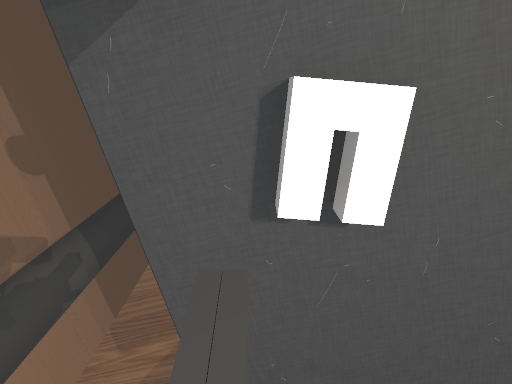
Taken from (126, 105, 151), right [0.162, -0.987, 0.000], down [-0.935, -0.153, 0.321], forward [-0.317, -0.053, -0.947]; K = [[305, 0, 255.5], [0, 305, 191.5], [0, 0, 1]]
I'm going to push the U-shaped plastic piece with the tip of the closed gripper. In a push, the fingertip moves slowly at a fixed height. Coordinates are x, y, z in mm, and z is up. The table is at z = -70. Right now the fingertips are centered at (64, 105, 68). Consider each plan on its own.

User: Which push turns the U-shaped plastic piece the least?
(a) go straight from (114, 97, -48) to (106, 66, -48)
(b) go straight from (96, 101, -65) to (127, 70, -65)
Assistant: (a)

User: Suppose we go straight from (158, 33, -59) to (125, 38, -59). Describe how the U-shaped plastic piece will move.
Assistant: It slides along with almost no turn.

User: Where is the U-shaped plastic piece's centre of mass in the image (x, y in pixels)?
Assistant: (337, 149)
